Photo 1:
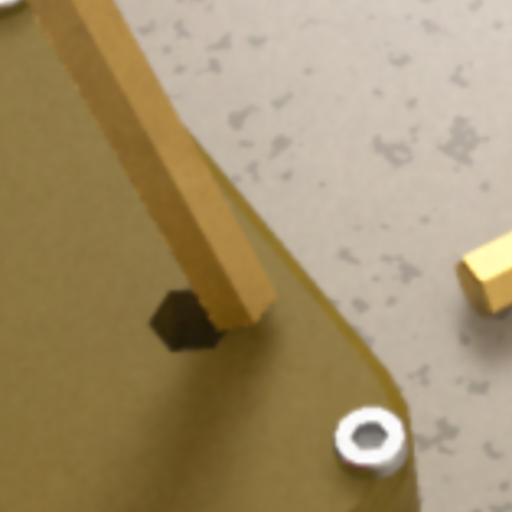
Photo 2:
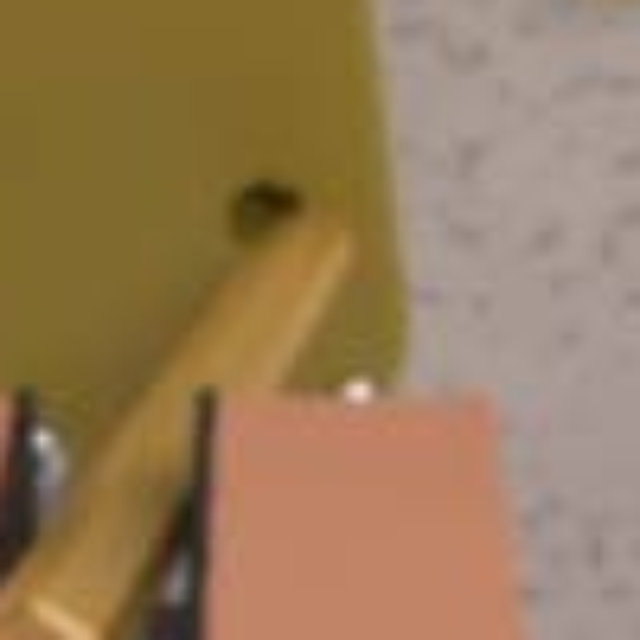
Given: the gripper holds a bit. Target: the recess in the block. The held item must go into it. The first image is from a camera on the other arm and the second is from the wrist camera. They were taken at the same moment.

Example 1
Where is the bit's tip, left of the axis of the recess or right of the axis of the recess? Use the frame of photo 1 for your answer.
right

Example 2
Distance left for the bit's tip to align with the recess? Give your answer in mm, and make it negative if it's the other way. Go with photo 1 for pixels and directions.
4.1

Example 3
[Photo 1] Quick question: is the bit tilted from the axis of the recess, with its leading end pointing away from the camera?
no

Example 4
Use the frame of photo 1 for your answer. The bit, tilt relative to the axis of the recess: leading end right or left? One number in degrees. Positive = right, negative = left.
16

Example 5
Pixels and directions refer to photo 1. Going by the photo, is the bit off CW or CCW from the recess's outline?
It's off 8° CW.

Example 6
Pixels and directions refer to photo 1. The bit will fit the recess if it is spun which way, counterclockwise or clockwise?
counterclockwise
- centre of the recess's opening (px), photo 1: [191, 319]
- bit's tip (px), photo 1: [243, 306]
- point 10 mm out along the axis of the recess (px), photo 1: [177, 240]
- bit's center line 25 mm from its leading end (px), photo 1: [106, 64]
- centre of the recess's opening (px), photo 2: [265, 217]
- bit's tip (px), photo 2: [314, 239]
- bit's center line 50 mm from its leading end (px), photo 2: [178, 449]
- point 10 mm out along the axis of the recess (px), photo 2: [268, 289]
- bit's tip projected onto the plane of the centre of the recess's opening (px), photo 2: [314, 232]
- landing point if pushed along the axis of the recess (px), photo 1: [245, 314]
